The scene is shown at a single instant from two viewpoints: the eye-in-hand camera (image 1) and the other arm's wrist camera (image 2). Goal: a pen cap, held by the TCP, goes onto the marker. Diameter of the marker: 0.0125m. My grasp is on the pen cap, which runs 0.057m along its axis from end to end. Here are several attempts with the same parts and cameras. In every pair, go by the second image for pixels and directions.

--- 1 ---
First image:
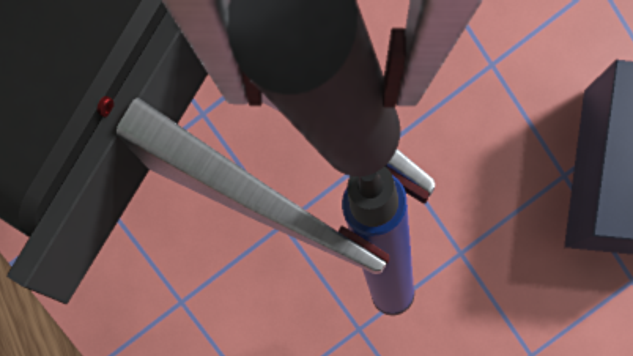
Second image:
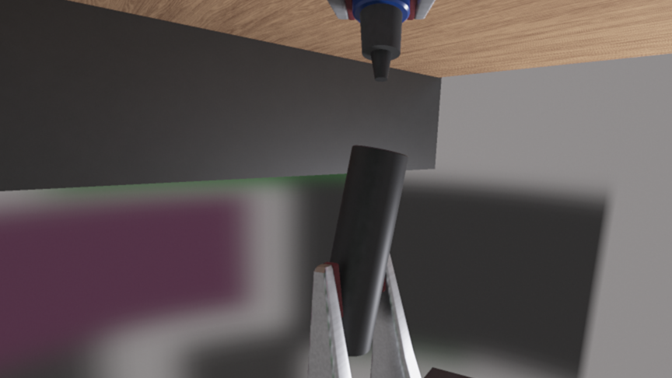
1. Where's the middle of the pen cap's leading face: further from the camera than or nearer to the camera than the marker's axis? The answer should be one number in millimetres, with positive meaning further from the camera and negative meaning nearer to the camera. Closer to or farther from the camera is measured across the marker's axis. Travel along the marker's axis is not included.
0.1
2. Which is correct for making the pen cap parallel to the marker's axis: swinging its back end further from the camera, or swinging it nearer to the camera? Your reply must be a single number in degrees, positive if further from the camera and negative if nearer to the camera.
-3
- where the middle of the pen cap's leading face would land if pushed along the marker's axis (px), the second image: [380, 79]

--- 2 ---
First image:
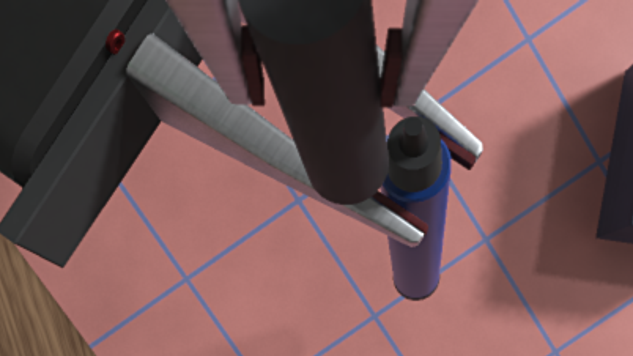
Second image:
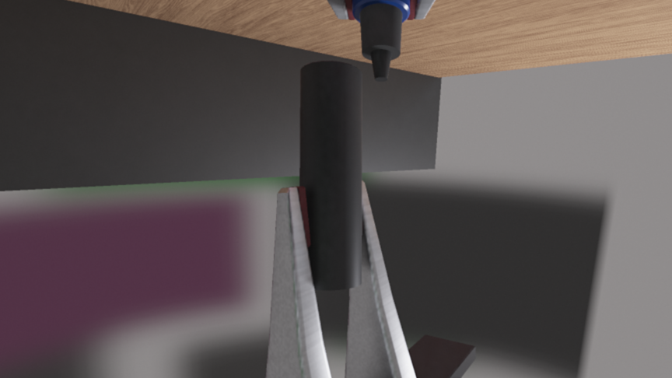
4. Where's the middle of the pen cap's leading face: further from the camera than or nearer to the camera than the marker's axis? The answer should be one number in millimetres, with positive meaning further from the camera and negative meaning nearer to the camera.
-5.6
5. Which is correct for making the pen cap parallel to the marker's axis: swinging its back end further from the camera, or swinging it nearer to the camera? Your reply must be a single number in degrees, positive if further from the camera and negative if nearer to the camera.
0
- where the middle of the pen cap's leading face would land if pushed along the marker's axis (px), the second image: [331, 71]

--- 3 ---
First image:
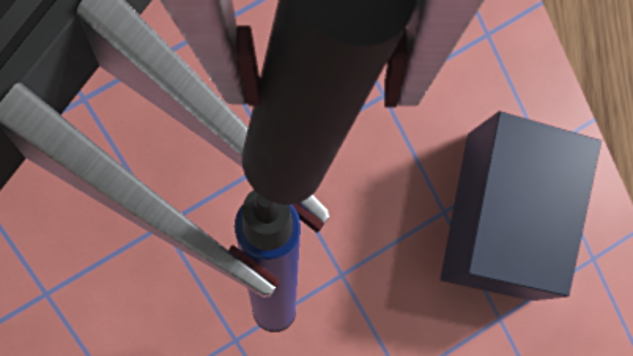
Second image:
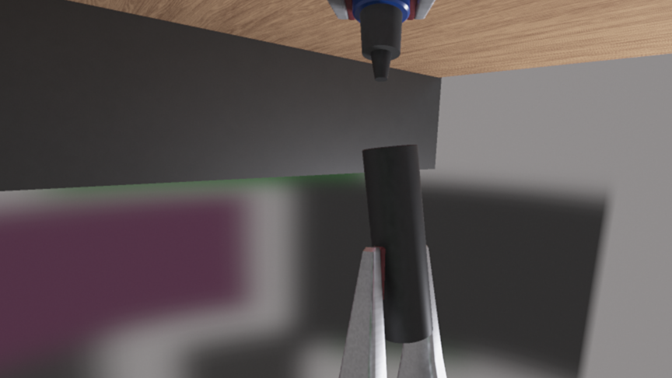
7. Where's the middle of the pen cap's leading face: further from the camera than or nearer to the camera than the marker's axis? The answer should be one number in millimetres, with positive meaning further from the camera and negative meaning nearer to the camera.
3.2
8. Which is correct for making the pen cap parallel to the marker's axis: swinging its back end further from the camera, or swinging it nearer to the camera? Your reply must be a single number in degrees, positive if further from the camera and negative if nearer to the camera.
-7
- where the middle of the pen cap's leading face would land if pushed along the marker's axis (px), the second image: [389, 83]

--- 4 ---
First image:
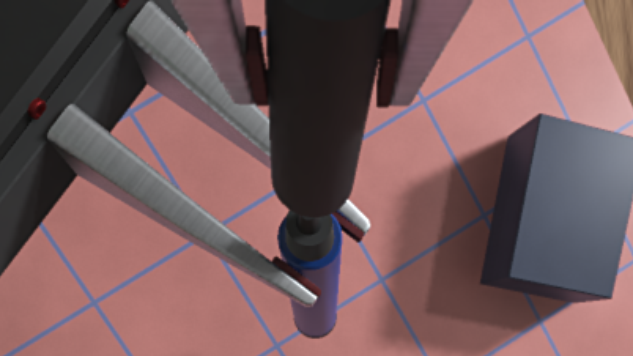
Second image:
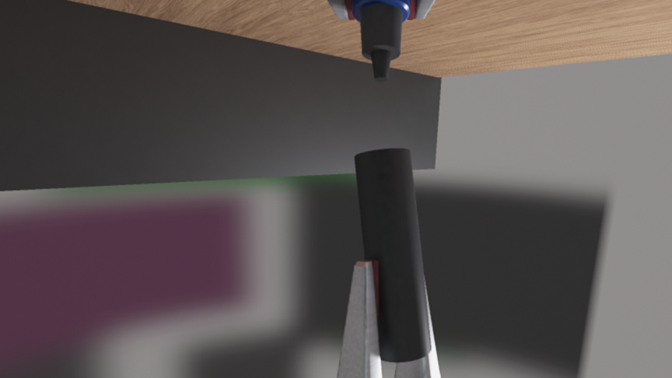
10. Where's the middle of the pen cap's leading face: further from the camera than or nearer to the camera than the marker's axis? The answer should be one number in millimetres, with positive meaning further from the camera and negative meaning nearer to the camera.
1.5
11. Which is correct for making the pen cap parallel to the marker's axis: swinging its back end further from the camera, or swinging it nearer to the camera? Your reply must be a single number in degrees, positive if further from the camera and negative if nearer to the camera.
0
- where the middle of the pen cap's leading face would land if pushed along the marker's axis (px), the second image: [382, 81]

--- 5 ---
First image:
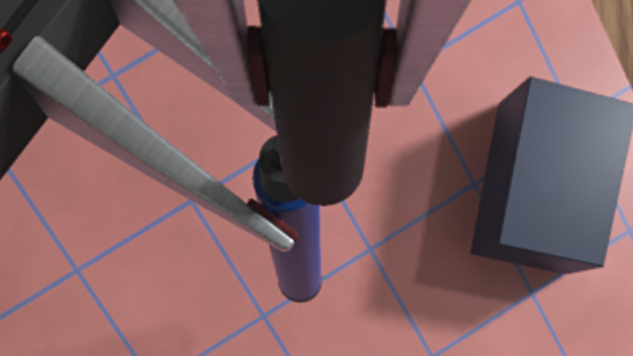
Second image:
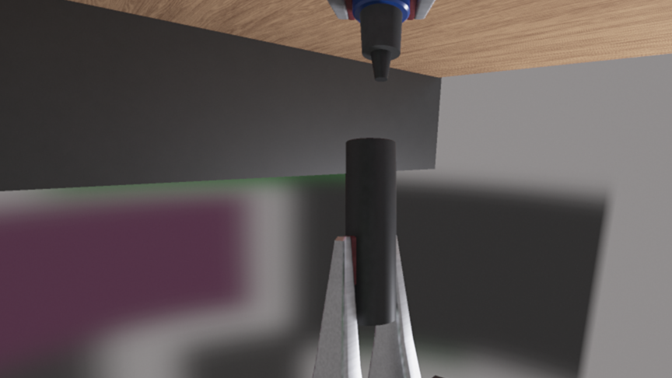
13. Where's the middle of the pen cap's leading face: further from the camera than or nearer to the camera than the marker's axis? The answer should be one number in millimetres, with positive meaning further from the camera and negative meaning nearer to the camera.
14.1
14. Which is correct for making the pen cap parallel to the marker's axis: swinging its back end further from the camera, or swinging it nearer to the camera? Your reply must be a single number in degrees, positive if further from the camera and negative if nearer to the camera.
0
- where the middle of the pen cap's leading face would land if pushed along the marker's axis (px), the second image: [370, 94]
